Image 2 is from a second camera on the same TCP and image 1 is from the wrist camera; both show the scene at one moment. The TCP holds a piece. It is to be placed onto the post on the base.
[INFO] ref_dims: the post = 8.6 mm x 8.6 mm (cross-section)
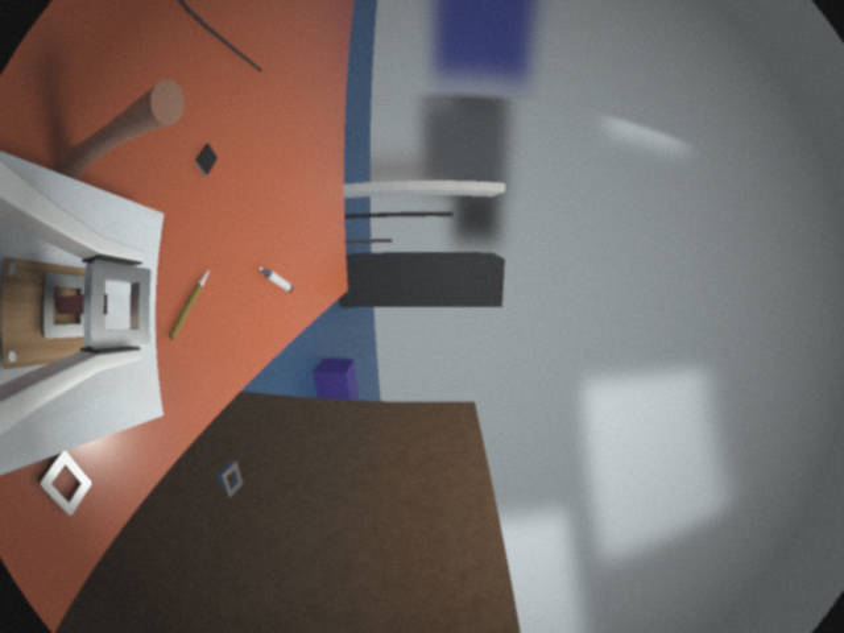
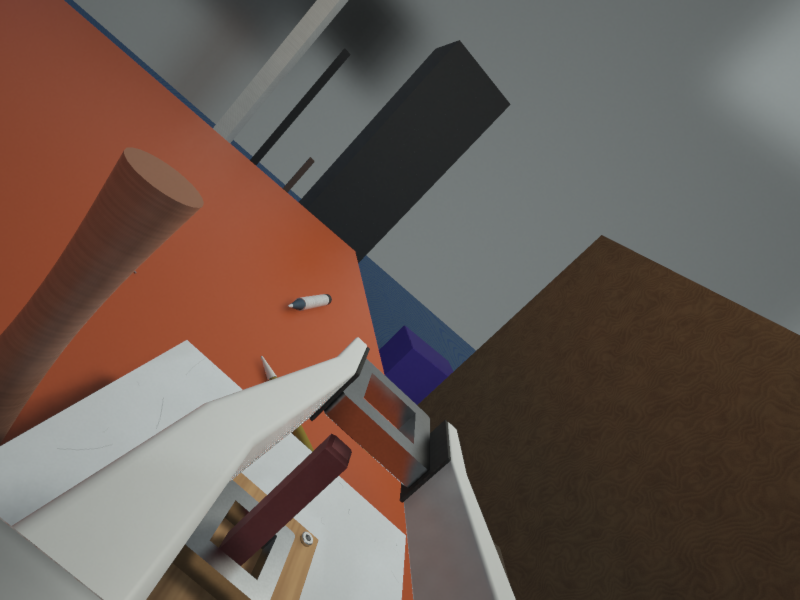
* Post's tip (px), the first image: (101, 303)
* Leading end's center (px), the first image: (113, 305)
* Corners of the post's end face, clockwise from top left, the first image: (95, 295), (106, 296), (106, 311), (95, 311)
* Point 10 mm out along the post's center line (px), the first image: (111, 303)
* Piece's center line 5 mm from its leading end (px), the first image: (118, 305)
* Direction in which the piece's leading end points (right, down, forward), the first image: [-1.00, 0.00, 0.00]
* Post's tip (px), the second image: (341, 447)
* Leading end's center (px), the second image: (373, 423)
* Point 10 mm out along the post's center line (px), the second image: (365, 425)
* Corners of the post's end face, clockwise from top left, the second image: (336, 435), (351, 449), (347, 460), (331, 446)
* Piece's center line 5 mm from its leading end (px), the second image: (385, 412)
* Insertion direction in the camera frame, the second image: [-0.70, 0.69, 0.19]
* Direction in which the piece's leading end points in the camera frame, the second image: [-0.69, 0.70, 0.19]
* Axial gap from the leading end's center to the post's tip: 12.3 mm
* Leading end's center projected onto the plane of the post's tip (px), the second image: (344, 450)
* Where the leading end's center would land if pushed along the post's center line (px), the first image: (100, 306)
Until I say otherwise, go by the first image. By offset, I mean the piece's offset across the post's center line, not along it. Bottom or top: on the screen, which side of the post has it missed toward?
bottom
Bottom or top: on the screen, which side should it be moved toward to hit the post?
top
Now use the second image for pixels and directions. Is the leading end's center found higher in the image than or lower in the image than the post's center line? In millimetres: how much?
Lower, 1.1 mm
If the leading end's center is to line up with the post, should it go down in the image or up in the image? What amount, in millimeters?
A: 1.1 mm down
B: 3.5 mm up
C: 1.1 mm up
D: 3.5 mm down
C
